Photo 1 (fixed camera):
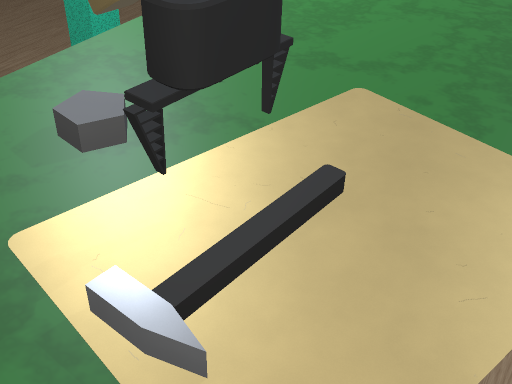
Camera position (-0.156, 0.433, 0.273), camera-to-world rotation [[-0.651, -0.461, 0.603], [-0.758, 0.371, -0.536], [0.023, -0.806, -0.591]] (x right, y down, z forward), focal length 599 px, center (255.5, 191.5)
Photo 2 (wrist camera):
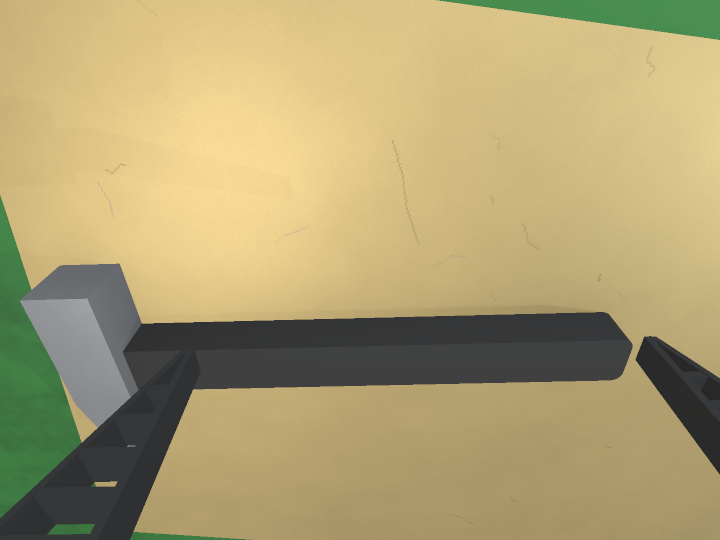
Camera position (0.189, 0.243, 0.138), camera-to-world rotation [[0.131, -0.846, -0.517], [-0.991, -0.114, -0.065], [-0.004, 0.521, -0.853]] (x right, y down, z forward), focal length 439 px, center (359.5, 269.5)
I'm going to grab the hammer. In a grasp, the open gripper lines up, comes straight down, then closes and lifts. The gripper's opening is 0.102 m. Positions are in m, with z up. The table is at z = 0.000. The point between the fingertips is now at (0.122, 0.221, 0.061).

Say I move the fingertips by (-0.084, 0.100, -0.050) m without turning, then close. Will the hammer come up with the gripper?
Yes.
